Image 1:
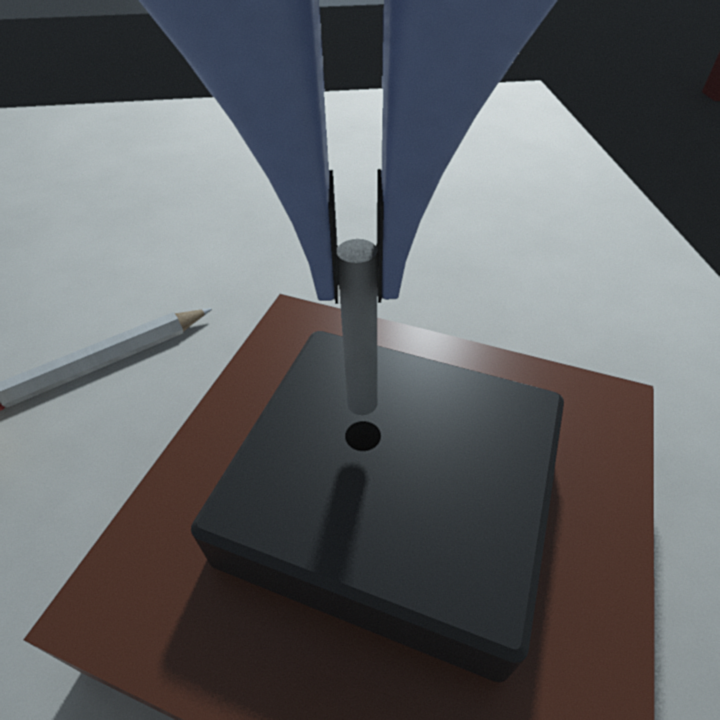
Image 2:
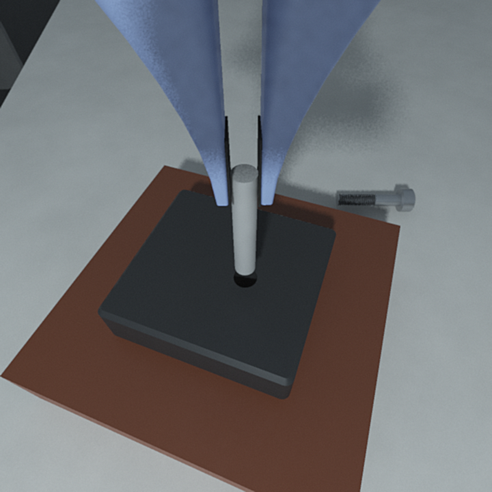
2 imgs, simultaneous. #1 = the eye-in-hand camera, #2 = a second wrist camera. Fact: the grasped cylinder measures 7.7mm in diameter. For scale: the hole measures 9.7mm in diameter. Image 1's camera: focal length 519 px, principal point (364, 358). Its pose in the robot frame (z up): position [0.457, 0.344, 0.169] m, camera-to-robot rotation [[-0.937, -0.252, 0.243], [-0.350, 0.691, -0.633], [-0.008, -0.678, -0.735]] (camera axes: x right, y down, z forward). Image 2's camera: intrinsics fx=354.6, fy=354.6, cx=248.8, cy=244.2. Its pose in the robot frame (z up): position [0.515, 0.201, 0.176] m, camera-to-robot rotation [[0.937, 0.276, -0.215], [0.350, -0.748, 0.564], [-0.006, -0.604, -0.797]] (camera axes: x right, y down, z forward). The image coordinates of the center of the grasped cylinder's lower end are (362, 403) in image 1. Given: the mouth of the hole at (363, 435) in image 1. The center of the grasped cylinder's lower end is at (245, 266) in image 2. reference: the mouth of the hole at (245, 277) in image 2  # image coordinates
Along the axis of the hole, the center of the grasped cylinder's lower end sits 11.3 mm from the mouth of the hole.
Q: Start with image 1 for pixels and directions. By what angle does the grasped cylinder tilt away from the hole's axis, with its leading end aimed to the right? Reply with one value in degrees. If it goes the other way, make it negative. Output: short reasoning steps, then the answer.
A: Leading end at (362, 403)
30 mm back along its center line: (359, 314)
If it were straight, that would be at (360, 315)
The difference has a component of 1.4 px to the left
At about 4.76 px/mm, that's 1.4 / 4.76 = 0.3 mm
Its top leans asin(0.3 / 30) = 1° that way, so its leading end points to the right
Answer: 1
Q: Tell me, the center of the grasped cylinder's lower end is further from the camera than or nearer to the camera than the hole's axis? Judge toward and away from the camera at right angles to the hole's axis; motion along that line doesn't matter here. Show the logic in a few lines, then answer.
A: Image 1: leading end at (362, 403), hole at (363, 435)
Image 2: leading end at (245, 266), hole at (245, 277)
Let g be the gap along the axis, d the offset away from image 1's camera, and s the offset to the right in image 1
s ≈ 0.0 mm
In image 1 it looks 8.2 mm out along the axis: 0.56 g + 0.83 d = 8.2
In image 2 it looks 4.1 mm out along the axis: 0.53 g - 0.85 d + 0.01 s = 4.1
Solving: g = 11.3 mm, d = 2.2 mm
Answer: further
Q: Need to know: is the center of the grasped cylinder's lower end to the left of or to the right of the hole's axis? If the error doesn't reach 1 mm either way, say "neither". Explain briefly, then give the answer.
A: Leading end at (362, 403), hole at (363, 435)
Gap along the axis ≈ 11.3 mm
Pushed straight in, it lands at (362, 428)
Its miss has a component of 0.1 px to the left
Scale that way ≈ 3.74 px/mm
Offset = 0.1 / 3.74 = 0.0 mm
Answer: neither
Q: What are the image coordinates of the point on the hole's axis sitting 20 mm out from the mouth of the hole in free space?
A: (362, 388)
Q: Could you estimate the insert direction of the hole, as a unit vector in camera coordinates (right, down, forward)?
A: [0.01, 0.68, 0.74]
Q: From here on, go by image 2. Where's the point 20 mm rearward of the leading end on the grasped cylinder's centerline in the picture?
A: (244, 233)
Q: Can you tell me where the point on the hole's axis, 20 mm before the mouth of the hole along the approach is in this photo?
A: (244, 248)
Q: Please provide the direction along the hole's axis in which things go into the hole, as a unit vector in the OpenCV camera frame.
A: [0.01, 0.60, 0.80]
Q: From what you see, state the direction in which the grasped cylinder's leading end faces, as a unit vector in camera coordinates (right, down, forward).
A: [0.00, 0.60, 0.80]
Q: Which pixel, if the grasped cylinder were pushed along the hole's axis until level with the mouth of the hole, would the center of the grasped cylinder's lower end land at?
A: (245, 282)
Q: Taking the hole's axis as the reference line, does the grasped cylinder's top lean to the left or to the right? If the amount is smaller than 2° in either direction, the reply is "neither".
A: neither
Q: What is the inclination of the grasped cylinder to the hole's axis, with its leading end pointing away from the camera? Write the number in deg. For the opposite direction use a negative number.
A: 0
